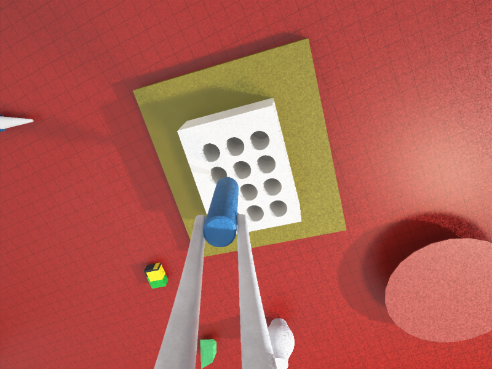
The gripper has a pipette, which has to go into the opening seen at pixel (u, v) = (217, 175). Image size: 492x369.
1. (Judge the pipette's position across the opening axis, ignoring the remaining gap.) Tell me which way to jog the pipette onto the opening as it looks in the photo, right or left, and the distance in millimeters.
Left, 8 millimeters
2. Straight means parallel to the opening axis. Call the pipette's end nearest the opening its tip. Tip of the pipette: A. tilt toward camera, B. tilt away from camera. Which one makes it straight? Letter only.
A
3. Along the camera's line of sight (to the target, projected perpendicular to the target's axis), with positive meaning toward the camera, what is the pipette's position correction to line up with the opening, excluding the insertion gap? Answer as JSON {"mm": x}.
{"mm": -3}
